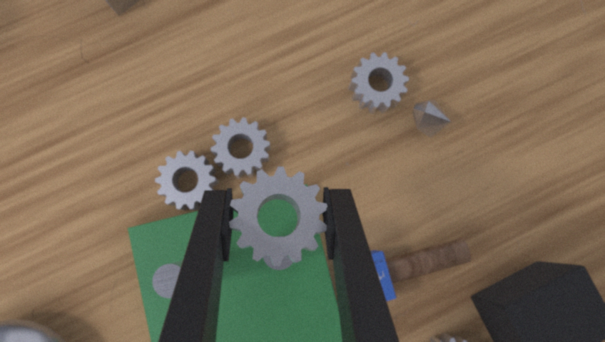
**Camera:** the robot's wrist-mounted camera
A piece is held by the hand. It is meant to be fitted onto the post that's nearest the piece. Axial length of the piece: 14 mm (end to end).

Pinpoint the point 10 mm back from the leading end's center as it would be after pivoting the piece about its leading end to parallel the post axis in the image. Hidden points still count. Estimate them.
[277, 218]
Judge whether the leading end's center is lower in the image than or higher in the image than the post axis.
higher
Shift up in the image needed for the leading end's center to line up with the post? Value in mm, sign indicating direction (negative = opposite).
-11.7
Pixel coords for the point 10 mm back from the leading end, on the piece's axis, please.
[278, 216]
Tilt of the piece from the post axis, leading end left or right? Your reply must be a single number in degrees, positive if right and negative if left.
-2
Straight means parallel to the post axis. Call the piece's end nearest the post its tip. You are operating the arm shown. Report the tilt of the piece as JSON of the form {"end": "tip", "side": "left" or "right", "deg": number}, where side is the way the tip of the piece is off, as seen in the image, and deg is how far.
{"end": "tip", "side": "left", "deg": 2}
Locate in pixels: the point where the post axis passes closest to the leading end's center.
[278, 255]
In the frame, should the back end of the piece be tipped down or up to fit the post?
down
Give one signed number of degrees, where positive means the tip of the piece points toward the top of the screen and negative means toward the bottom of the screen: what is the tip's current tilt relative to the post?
-2
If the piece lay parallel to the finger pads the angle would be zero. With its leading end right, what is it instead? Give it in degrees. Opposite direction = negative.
-2
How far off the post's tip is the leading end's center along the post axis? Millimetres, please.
Unclear from nearly end-on: about 15 to 35 mm. A side view would settle it.
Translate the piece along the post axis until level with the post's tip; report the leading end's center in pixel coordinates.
[278, 221]
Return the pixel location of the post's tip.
[279, 253]
